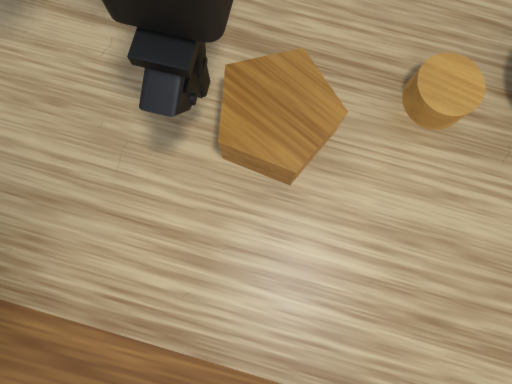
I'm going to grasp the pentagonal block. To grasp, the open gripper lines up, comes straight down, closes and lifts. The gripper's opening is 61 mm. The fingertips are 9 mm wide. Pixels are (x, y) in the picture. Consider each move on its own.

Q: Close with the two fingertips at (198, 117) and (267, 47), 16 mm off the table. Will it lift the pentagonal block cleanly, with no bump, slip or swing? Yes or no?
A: No

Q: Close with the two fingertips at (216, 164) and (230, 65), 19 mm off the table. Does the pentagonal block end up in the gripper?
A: Yes.

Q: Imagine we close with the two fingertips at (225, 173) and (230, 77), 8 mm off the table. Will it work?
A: Yes
